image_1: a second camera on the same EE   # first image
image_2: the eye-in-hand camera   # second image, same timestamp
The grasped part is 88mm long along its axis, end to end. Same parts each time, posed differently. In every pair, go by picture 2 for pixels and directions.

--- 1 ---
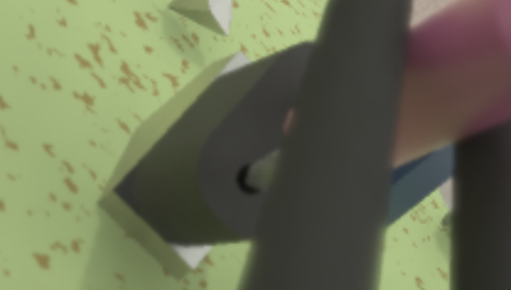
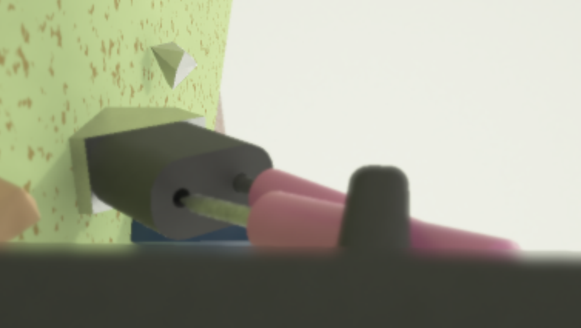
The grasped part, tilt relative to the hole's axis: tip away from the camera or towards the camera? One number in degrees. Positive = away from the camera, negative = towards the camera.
4
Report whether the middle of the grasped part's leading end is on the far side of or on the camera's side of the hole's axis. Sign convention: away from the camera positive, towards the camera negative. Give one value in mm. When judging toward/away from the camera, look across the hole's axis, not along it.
-1
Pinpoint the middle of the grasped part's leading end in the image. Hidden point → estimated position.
(181, 199)
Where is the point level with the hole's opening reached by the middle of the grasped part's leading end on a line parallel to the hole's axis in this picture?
(176, 197)
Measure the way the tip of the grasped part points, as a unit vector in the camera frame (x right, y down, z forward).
[-0.70, -0.16, 0.70]

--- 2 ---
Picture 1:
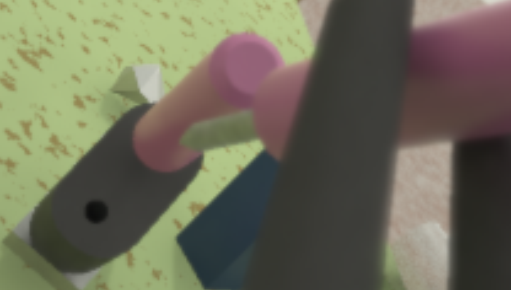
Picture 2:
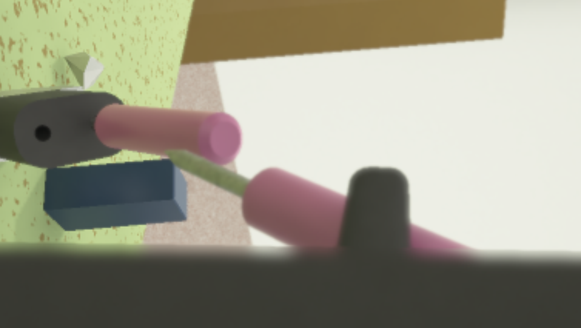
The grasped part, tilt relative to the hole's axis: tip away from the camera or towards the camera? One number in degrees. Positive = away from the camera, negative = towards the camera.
-6
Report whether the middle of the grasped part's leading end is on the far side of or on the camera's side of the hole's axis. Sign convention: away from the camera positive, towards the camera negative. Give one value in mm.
-1
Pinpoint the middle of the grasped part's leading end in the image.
(165, 151)
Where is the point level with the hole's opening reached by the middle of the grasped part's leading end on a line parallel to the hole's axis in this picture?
(39, 131)
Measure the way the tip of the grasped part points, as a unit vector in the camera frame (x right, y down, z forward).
[-0.73, -0.32, 0.60]
